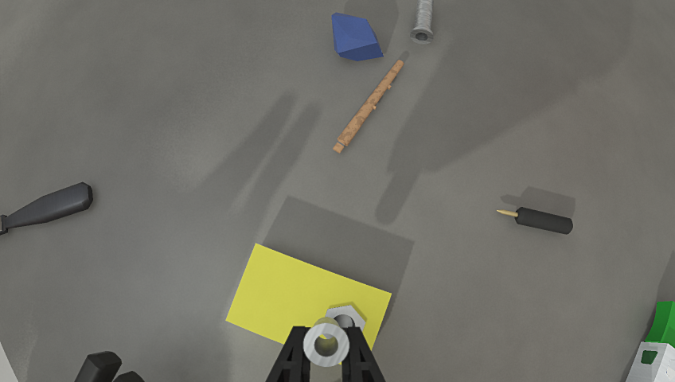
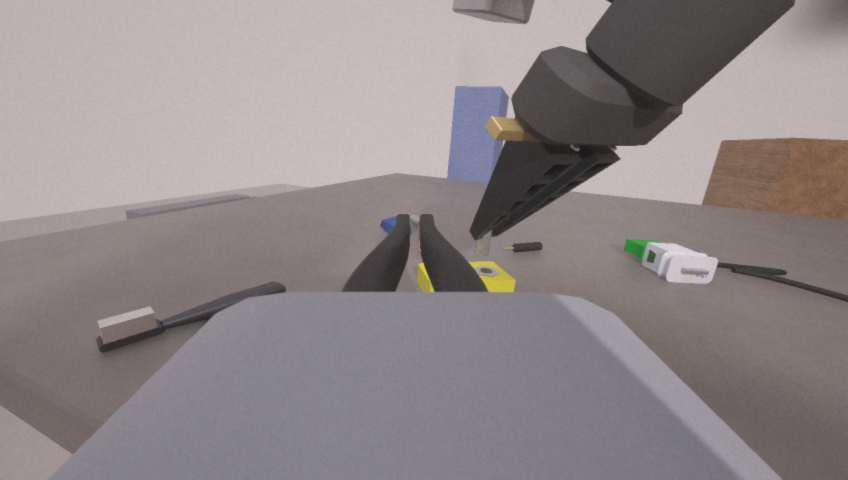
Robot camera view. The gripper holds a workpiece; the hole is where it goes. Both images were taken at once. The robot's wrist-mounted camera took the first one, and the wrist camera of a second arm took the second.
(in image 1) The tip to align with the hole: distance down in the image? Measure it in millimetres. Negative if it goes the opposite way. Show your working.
Tip at (326, 329), hole at (342, 326)
Gap along the axis ≈ 15.7 mm
Pushed straight in, it lands at (325, 326)
Its miss has a component of 0.2 px up in the image
Scale that way ≈ 2.2 px/mm
Offset = 0.2 / 2.2 = 0.1 mm
Answer: +0.1

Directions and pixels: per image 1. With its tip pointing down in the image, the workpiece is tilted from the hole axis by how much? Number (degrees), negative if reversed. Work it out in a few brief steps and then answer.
Tip at (326, 329)
30 mm back along its center line: (326, 343)
If it were straight, that would be at (329, 338)
The difference has a component of 5.1 px down in the image
At about 2.98 px/mm, that's 5.1 / 2.98 = 1.7 mm
Its tail end leans asin(1.7 / 30) = 3° that way, so its tip points up in the image
Answer: -3

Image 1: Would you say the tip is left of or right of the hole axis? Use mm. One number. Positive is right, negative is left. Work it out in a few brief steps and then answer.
Tip at (326, 329), hole at (342, 326)
Gap along the axis ≈ 15.7 mm
Pushed straight in, it lands at (325, 326)
Its miss has a component of 17.3 px left
Scale that way ≈ 2.26 px/mm
Offset = 17.3 / 2.26 = 7.7 mm
Answer: -7.7
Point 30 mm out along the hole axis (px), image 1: (348, 333)
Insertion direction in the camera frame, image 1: [-0.06, 0.26, 0.96]
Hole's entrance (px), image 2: (486, 270)
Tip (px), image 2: (481, 253)
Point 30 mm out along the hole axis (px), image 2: (491, 234)
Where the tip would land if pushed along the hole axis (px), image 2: (479, 272)

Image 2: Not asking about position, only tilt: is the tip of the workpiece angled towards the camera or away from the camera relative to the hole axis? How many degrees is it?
3° away

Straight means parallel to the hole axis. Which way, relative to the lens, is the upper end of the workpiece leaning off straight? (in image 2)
Toward the lens
